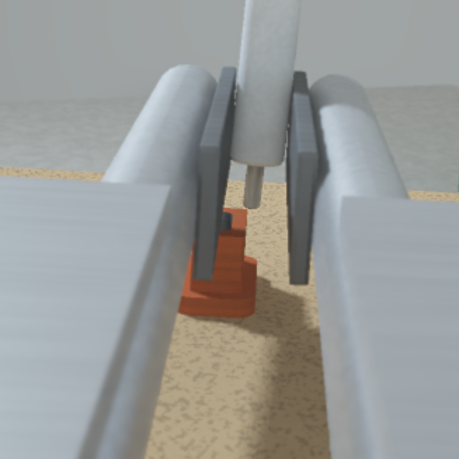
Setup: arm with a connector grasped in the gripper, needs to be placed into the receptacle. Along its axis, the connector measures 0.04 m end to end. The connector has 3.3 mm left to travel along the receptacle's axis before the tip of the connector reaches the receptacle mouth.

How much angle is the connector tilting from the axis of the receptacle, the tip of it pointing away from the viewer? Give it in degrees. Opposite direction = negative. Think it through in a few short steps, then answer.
Tip at (251, 200)
20 mm back along its center line: (266, 65)
If it were straight, that would be at (260, 64)
The difference has a component of 0.5 px toward the viewer
At about 0.9 px/mm, that's 0.5 / 0.9 = 0.6 mm
Its top leans asin(0.6 / 20) = 2° that way, so its tip points away from the viewer
Final answer: 2
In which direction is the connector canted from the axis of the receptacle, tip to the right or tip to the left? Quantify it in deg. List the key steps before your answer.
Tip at (251, 200)
20 mm back along its center line: (266, 65)
If it were straight, that would be at (260, 64)
The difference has a component of 5.9 px to the right
At about 6.91 px/mm, that's 5.9 / 6.91 = 0.9 mm
Its top leans asin(0.9 / 20) = 3° that way, so its tip points to the left
Final answer: Left, 3 degrees
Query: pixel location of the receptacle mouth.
(221, 221)
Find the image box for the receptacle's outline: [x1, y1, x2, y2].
[209, 211, 233, 231]
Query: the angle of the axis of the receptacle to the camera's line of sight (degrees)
72 degrees
